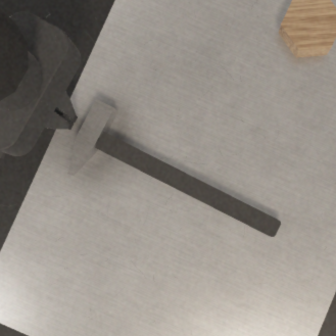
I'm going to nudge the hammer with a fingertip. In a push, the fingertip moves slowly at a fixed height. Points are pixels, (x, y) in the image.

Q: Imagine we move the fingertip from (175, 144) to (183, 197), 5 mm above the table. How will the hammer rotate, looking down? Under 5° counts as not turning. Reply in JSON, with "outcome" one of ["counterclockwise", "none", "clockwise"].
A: {"outcome": "clockwise"}
